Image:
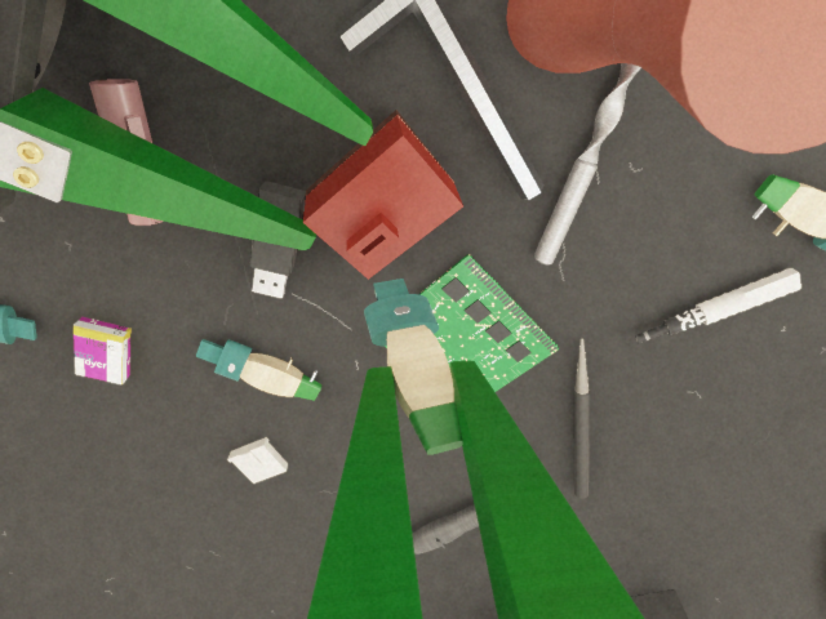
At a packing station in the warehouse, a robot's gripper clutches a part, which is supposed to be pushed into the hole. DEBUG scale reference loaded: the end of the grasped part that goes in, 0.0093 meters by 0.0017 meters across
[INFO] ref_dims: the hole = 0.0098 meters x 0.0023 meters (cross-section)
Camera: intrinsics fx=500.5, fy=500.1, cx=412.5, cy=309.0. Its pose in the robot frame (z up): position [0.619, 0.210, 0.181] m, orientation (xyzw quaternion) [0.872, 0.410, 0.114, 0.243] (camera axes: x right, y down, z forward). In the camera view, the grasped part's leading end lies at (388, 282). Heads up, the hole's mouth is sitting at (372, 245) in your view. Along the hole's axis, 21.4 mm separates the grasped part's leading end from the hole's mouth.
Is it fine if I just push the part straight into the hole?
Not yet. Swing the part's tail end 9 deg left and 10 deg toward the camera, pivoting on its tip. Roll it 40 deg counterclockwise, as seen from its tail end. Shift the part 3.5 mm left. Then push it straight in.
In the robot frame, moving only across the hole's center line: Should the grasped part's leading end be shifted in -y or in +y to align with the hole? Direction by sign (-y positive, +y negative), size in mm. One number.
2.5
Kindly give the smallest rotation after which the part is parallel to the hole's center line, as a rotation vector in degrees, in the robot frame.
[1, -13, 0]
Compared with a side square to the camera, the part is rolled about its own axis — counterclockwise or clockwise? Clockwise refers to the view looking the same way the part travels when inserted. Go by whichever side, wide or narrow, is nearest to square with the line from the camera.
Clockwise
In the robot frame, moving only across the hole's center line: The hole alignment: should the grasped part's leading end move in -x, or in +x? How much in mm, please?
2.3 mm -x
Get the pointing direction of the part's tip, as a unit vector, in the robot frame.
[-0.40, -0.02, -0.92]
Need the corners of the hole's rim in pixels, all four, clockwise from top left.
(359, 251), (381, 234), (386, 238), (364, 255)
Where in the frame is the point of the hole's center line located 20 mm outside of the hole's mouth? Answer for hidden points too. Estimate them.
(376, 280)
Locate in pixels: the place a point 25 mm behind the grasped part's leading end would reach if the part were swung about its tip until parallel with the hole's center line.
(395, 338)
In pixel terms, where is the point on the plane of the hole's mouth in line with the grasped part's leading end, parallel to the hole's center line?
(383, 245)
